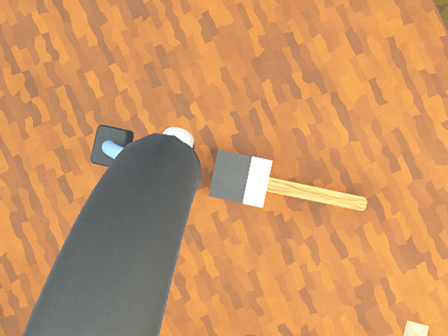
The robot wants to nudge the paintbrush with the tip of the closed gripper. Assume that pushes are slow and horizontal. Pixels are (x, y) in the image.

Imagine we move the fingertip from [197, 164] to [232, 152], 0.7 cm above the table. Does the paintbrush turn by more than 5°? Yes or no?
Yes
